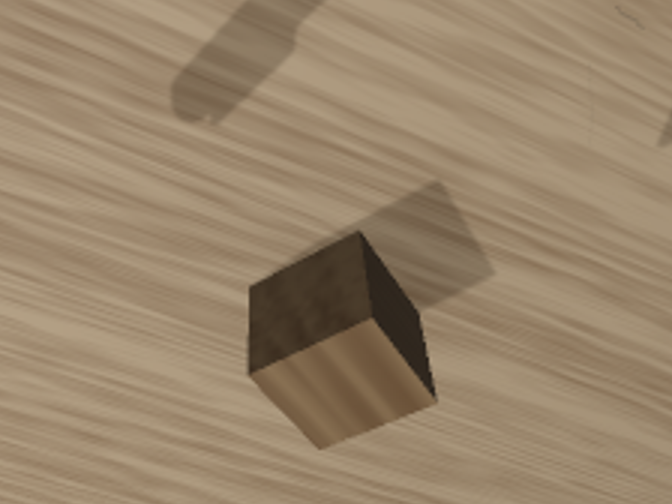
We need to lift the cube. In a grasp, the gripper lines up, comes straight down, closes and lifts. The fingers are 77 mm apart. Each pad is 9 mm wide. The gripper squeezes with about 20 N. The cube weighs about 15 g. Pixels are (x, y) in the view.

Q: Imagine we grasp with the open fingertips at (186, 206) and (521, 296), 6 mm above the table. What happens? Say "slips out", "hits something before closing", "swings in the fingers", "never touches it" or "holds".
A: slips out
